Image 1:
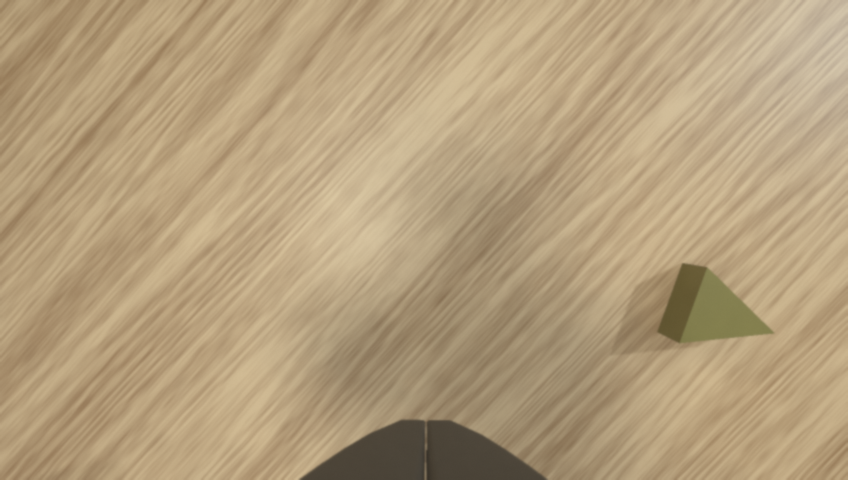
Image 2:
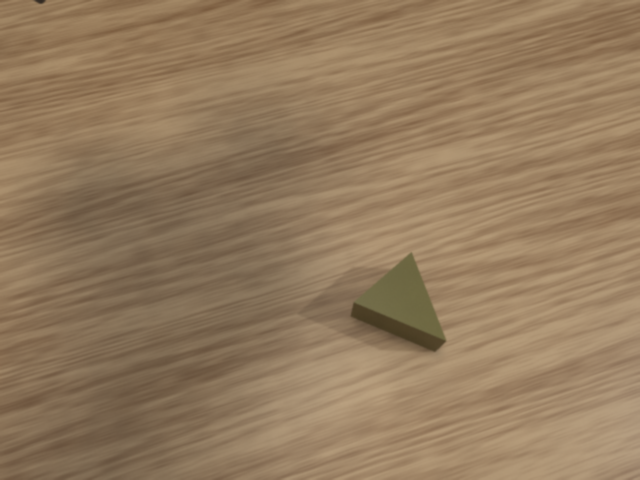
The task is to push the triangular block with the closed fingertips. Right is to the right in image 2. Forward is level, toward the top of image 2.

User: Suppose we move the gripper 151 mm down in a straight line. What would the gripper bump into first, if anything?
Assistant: The table
